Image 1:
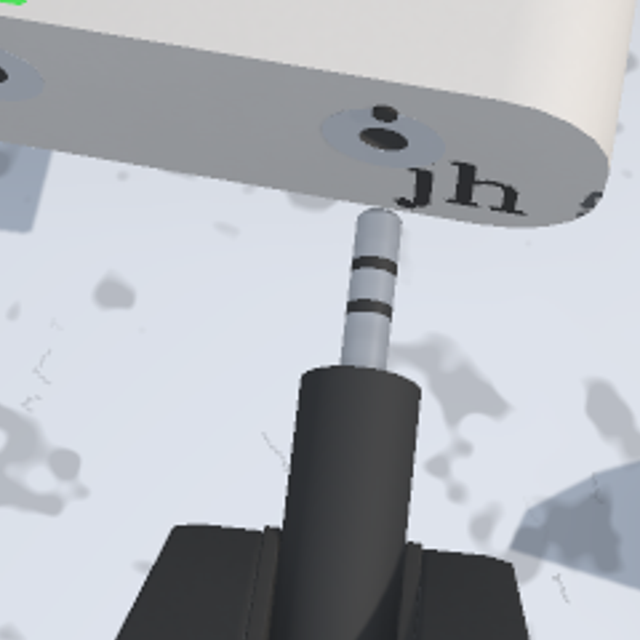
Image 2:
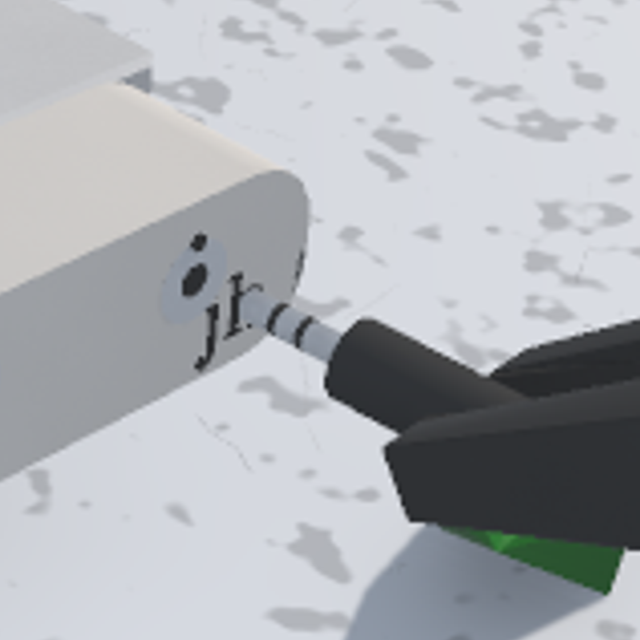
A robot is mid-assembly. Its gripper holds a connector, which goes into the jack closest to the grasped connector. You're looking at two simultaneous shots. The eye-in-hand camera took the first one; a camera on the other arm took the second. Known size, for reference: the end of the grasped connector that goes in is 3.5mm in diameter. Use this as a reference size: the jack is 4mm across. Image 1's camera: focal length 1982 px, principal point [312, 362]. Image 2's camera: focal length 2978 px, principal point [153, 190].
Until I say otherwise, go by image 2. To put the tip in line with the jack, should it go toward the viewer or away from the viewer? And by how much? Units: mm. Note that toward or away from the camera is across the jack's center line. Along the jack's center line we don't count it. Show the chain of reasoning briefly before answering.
Image 2: tip at [245, 301], jack at [194, 280]
Image 1: tip at [380, 214], jack at [383, 138]
Let g be the gap along the axis, d the offset away from image 2's camera, and s the offset downward in image 2
s ≈ -0.8 mm
In image 2 it looks 5.6 mm out along the axis: 0.83 g + 0.56 d = 5.6
In image 1 it looks 0.9 mm across the axis (right is positive): 0.8 d - 0.6 s = 0.9
Solving: g = 6.4 mm, d = 0.5 mm
=> toward, 0.5 mm

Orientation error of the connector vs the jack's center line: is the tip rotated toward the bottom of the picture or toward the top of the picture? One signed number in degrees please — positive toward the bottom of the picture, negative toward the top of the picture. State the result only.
2

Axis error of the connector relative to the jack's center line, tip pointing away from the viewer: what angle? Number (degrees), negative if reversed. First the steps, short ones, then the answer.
If it were straight, the connector would be seen about 57° from end-on
It's seen about 61° from end-on
Its rear end leans 61 - 57 = 4° away from the viewer, so its tip points toward the viewer
=> -4
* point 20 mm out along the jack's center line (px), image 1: [336, 375]
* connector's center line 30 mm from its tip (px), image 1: [337, 594]
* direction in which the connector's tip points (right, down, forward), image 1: [0.11, -0.94, 0.31]
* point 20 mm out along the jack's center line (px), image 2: [336, 363]
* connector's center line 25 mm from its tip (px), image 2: [440, 404]
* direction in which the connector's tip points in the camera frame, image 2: [-0.76, -0.39, 0.53]
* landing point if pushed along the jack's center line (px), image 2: [200, 275]
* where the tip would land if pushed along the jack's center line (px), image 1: [395, 139]
